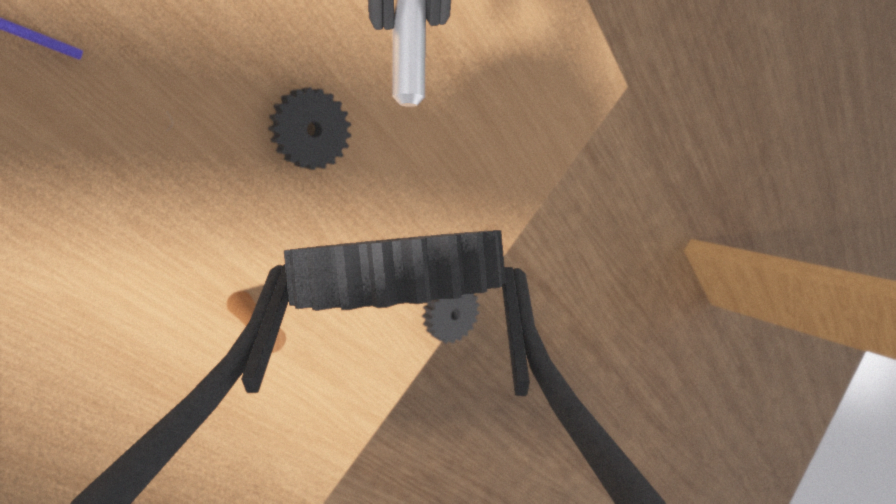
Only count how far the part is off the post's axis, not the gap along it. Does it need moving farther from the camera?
Yes.
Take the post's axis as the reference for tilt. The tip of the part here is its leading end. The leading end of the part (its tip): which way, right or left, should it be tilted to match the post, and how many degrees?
Right, 6°
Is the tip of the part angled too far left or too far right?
Too far left
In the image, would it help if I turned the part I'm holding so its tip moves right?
Yes
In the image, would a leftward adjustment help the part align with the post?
No
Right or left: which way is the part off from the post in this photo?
It's off to the left.
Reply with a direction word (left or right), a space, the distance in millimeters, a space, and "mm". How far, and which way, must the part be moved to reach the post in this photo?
right 3 mm
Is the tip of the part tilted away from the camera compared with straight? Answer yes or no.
yes
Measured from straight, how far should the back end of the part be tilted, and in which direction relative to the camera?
3°, away from the camera
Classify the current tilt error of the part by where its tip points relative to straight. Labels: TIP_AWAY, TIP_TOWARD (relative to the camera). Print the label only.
TIP_AWAY
